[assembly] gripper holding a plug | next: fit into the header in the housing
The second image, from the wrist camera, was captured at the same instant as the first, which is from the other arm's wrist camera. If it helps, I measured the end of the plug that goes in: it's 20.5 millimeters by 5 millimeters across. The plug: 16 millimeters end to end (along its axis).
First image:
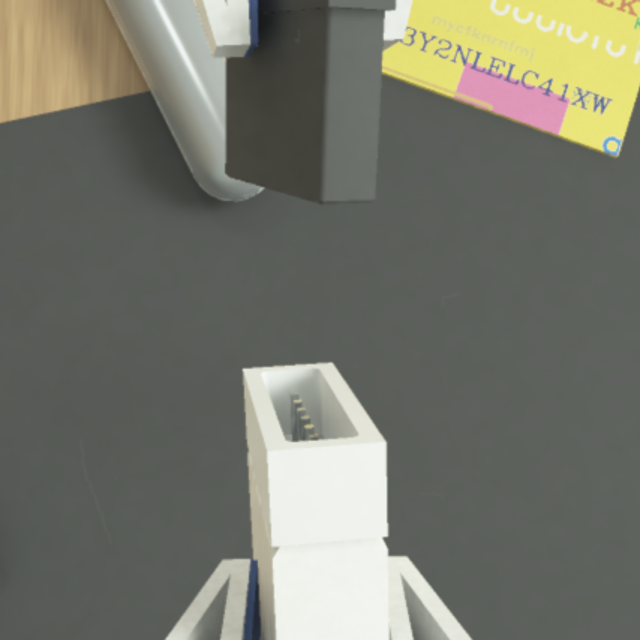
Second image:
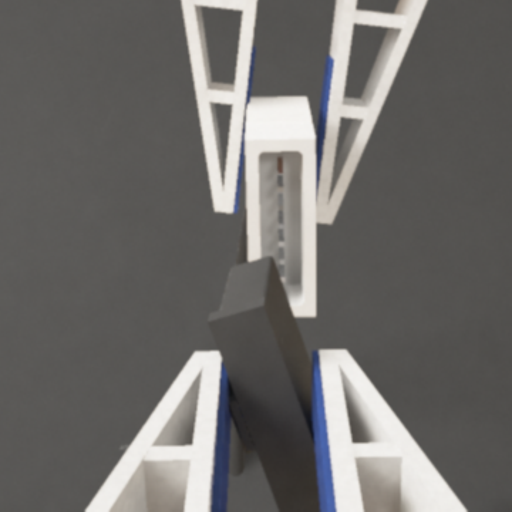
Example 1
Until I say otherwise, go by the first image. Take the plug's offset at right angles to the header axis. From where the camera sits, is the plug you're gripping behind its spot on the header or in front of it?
Behind

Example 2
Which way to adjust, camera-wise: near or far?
Near.

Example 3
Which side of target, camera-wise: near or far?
Far.

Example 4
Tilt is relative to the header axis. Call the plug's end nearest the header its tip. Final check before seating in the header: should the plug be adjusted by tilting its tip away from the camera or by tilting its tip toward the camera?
It should be adjusted by tilting its tip 2.6° toward the camera.

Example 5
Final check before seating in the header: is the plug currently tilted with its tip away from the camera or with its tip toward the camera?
It is tilted with its tip 2.6° away from the camera.

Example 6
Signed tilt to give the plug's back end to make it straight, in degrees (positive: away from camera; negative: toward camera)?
+2.6°

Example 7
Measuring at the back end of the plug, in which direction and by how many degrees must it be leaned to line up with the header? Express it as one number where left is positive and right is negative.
+3.9°

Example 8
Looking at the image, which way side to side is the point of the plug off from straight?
Left

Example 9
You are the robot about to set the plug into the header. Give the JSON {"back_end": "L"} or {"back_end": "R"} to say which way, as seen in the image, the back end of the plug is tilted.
{"back_end": "R"}
